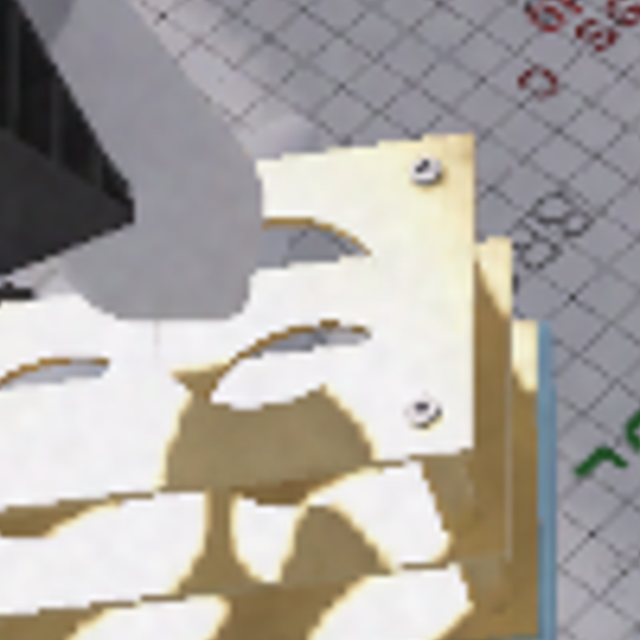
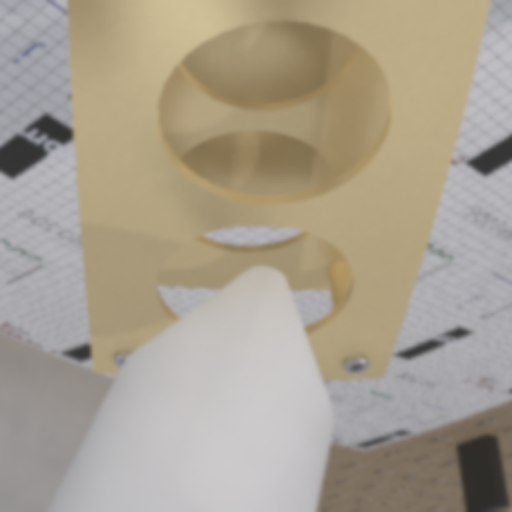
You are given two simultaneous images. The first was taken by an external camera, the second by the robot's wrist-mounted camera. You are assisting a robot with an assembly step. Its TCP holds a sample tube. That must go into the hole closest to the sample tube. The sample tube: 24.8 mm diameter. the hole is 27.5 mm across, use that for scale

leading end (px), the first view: (224, 297)
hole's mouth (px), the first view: (267, 309)
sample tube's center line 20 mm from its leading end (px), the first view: (167, 228)
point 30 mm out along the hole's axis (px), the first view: (203, 145)
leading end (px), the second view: (264, 282)
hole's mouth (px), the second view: (255, 290)
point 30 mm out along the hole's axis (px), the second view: (262, 477)
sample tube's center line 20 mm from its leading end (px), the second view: (228, 393)
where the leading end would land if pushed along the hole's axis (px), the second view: (263, 270)
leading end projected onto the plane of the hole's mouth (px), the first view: (229, 309)
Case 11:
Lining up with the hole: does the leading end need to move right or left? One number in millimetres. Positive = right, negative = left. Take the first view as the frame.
4.1
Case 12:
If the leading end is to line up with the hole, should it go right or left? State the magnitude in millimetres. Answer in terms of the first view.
4.1 mm right
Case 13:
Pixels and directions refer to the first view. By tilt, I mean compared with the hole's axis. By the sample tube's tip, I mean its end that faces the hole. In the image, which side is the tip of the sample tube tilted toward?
Right
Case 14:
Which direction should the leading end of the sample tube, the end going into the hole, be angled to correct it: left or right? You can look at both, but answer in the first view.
left
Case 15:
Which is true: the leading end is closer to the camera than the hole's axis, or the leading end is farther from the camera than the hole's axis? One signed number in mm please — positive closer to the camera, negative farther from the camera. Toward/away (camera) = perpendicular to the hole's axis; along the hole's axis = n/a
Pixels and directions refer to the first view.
-2.3
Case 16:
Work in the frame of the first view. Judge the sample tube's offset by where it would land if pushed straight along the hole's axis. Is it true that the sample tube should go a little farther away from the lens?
No
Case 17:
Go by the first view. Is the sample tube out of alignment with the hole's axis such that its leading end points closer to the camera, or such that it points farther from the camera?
farther
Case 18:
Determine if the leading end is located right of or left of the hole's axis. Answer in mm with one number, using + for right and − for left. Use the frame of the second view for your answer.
1.3
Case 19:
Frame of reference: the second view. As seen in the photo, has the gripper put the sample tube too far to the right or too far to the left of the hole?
It has put it too far to the right.
